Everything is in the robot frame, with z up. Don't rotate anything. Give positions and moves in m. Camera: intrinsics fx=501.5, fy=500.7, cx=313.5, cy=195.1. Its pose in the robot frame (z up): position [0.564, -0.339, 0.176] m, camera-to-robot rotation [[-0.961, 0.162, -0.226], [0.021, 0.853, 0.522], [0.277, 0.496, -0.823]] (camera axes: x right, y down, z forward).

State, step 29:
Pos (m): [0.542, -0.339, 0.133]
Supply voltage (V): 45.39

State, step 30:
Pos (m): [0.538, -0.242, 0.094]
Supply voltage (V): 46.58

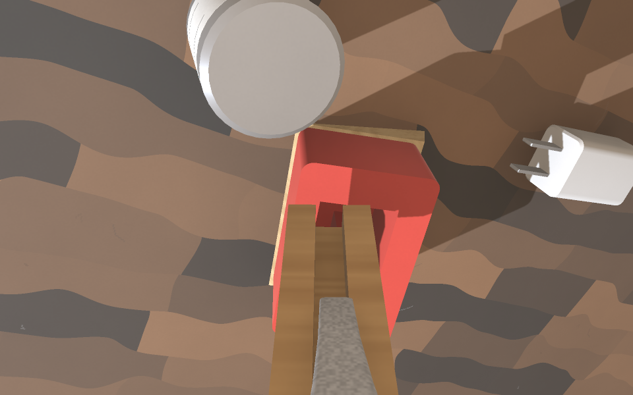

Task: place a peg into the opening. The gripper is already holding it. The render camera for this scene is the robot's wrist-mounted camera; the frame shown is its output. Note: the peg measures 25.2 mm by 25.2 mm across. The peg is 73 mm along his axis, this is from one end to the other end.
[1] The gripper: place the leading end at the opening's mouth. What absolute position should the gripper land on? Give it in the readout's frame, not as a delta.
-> [0.525, -0.228, 0.081]

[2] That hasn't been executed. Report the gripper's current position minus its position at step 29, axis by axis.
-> [-0.004, 0.097, -0.039]

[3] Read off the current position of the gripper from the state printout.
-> [0.538, -0.242, 0.094]

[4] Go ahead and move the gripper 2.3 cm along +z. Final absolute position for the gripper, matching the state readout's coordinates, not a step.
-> [0.538, -0.242, 0.117]
